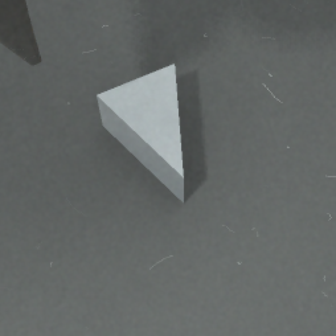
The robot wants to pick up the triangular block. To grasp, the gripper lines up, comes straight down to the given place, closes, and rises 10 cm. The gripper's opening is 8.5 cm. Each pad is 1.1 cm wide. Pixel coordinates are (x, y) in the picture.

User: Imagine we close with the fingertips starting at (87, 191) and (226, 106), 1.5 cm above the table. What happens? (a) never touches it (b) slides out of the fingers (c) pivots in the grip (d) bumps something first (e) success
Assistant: e
